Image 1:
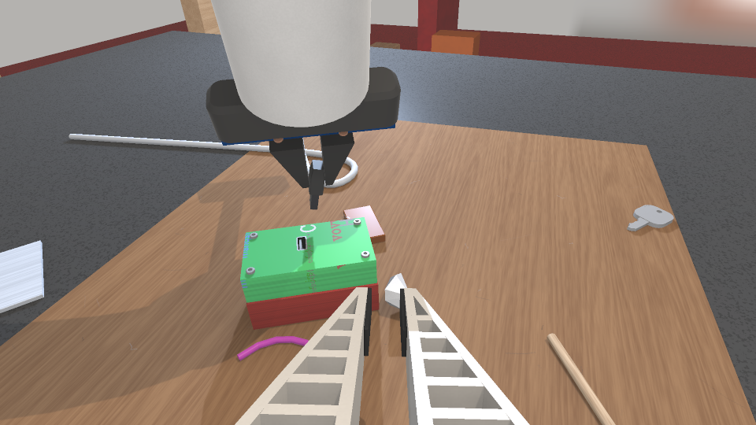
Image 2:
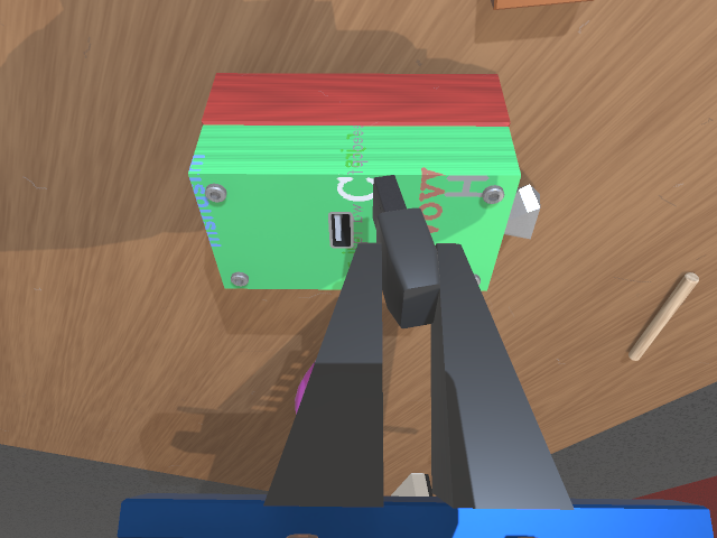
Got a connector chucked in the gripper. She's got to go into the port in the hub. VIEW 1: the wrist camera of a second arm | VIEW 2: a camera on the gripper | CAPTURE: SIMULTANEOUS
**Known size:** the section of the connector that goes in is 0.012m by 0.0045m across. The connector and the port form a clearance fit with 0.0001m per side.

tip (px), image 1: (313, 204)
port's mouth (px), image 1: (301, 243)
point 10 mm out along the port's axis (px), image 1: (299, 230)
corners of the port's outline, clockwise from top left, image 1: (297, 237), (305, 236), (306, 248), (298, 249)
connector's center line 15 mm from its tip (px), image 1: (315, 184)
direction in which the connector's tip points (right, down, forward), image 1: [-0.18, 0.83, 0.52]
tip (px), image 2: (383, 196)
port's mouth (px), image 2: (341, 230)
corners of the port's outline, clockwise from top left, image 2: (330, 213), (350, 214), (350, 246), (332, 246)
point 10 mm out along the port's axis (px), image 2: (339, 260)
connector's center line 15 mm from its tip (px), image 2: (400, 248)
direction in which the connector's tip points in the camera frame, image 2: [-0.20, -0.76, 0.62]
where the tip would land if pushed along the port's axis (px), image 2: (382, 160)
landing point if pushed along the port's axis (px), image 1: (315, 219)

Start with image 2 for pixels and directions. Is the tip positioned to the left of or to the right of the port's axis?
right

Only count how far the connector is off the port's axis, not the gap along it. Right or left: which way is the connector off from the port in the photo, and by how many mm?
Right, 10 mm

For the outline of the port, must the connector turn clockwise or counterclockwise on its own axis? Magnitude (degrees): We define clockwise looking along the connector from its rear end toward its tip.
0 deg

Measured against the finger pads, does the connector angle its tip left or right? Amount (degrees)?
12 deg left

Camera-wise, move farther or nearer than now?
Farther

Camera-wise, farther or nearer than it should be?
Nearer

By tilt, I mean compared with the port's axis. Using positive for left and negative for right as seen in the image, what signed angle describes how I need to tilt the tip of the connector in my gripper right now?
-12°

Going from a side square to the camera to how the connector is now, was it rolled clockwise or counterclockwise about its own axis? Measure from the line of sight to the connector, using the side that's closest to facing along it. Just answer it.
clockwise

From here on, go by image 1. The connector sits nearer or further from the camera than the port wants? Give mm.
Further, 23 mm.

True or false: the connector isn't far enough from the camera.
False
